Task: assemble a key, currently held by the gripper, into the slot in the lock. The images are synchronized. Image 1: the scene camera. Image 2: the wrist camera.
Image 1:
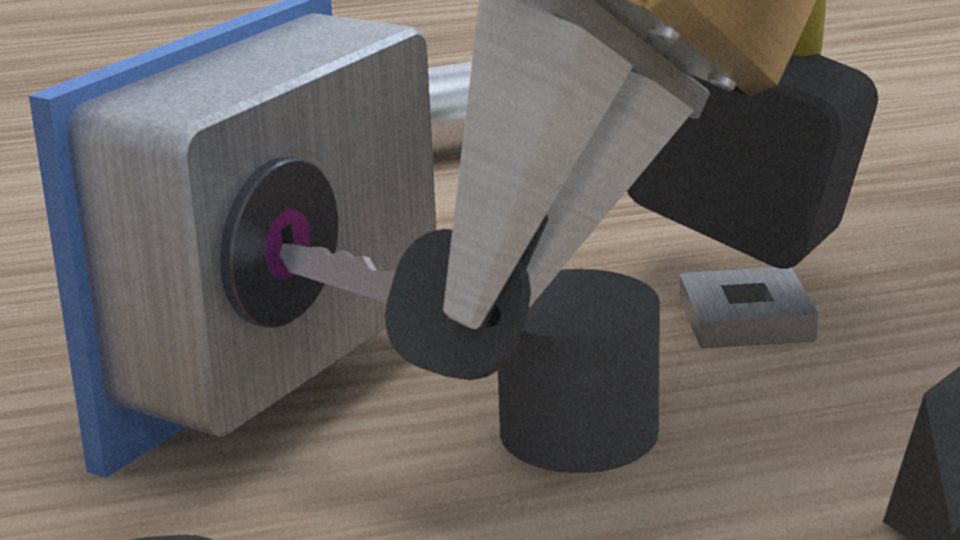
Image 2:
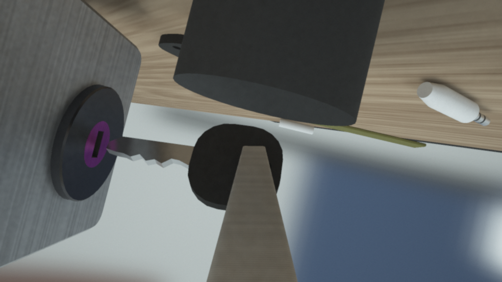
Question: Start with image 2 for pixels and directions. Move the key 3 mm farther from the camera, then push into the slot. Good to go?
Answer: Not yet. That move goes the wrong way. Tilt the key's tail end 5.6 degrees down in the image and 2.9 degrees farther from the camera, pivoting on its leading end. Roll it 29.2 degrees counterclockwise, as seen from its tail end. Move the key 3 mm closer to the camera. Then guide it straight in.

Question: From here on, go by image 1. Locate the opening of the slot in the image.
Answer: x=287, y=244

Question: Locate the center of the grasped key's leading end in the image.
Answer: x=285, y=250

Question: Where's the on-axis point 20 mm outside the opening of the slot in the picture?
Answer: x=378, y=264

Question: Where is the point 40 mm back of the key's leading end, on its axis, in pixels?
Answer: x=479, y=311

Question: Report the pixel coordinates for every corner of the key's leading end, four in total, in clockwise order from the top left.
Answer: x=283, y=243, x=290, y=245, x=287, y=256, x=279, y=254

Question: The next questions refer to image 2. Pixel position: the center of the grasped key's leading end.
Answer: x=109, y=147

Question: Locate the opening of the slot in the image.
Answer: x=97, y=144

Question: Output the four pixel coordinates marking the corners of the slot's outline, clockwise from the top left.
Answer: x=98, y=130, x=103, y=131, x=97, y=157, x=91, y=157

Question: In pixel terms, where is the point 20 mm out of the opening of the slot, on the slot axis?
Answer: x=169, y=162

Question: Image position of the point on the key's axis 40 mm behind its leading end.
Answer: x=252, y=168

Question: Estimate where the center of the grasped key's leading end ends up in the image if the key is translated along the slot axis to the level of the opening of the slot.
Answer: x=102, y=146

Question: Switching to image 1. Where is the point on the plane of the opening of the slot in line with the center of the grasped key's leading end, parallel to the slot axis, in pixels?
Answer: x=277, y=248
